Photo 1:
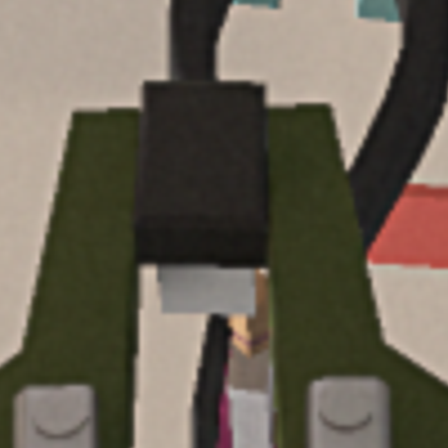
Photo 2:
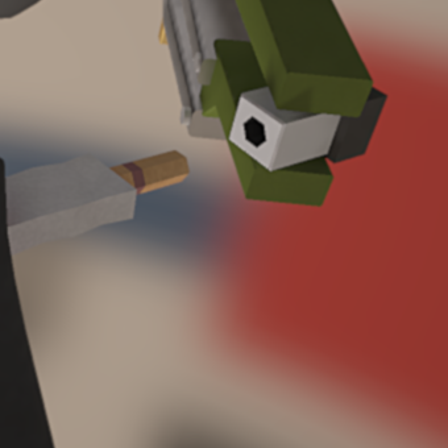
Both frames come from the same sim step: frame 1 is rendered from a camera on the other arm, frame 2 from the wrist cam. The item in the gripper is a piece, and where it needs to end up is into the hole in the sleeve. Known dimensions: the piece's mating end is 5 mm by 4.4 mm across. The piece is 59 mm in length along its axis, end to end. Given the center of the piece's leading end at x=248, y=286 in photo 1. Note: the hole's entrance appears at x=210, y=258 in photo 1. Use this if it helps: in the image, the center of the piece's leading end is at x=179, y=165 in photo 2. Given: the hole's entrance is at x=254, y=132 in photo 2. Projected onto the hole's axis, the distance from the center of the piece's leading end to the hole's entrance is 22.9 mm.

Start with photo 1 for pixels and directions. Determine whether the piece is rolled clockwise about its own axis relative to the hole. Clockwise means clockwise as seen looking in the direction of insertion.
No
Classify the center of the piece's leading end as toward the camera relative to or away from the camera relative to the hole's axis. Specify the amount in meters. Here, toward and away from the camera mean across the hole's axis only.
0.0058 m away
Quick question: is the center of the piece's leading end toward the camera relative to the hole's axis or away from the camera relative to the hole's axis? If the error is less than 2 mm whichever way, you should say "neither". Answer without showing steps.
Away
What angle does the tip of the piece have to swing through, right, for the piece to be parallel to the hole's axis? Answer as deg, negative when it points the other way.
1
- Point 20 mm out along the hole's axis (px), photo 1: x=217, y=338
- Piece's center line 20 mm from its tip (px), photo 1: x=254, y=356
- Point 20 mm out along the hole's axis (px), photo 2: x=164, y=156
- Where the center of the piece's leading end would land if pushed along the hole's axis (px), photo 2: x=286, y=135
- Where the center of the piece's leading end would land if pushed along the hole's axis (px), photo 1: x=242, y=194
